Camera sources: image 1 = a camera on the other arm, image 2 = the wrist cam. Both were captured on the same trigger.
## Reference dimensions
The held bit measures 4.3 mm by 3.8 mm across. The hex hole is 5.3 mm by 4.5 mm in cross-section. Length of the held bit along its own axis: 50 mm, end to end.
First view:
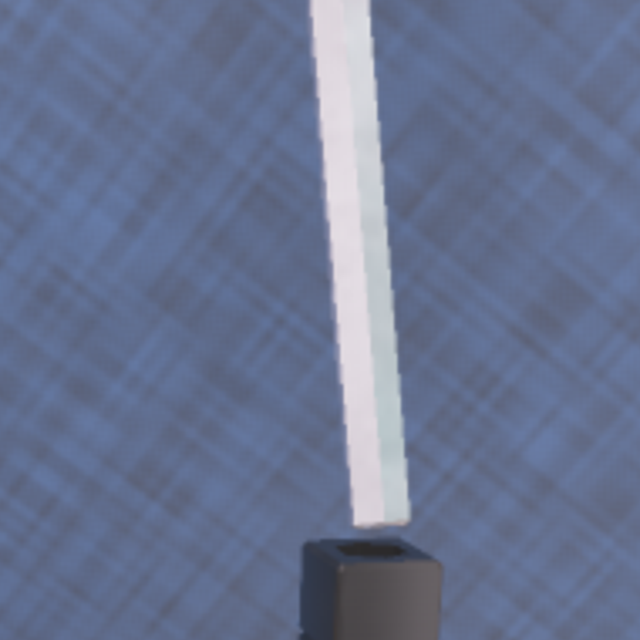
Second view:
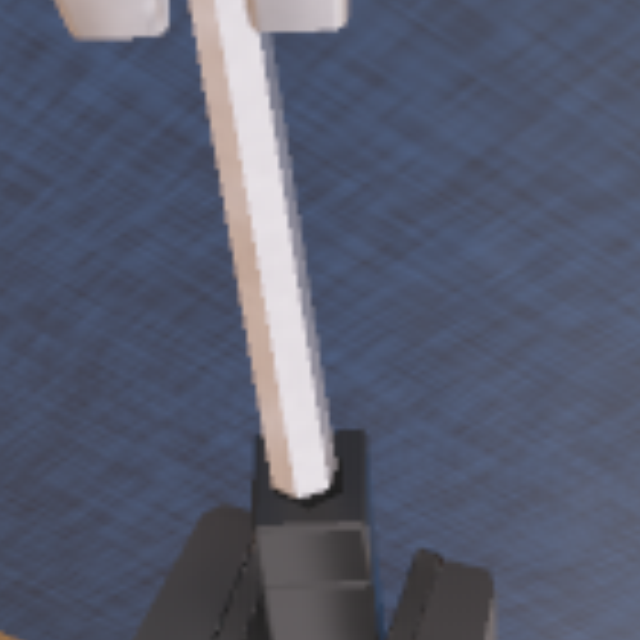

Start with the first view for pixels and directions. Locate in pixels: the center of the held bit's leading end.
(379, 526)
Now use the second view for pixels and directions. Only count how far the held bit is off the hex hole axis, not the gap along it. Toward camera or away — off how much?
1.6 mm toward the camera.
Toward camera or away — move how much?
1.6 mm away from the camera.
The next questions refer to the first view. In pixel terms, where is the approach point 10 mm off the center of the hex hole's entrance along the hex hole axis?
(379, 403)
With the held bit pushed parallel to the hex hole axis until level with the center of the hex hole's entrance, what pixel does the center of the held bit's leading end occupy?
(378, 555)
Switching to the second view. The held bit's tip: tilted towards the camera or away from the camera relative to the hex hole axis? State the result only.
Towards
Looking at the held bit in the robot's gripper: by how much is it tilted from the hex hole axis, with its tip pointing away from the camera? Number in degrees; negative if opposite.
-14
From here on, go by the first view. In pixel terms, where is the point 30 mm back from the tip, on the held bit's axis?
(342, 71)
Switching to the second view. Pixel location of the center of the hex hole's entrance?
(309, 477)
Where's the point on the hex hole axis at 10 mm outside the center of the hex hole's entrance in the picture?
(297, 381)
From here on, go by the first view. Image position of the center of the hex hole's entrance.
(371, 550)
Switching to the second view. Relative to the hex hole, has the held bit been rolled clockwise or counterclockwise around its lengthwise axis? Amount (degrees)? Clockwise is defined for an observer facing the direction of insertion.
Clockwise, 11 deg
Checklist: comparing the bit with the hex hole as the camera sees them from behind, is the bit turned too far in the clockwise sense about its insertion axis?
Yes
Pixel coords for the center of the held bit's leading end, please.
(305, 479)
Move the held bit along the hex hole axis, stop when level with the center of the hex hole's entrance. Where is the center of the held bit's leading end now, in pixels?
(307, 497)
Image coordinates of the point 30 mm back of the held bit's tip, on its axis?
(240, 78)
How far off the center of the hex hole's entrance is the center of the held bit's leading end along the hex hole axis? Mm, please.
2.0 mm
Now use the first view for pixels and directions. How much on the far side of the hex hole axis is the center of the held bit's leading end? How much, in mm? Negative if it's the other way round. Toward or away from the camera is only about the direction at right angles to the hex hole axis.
-1.6
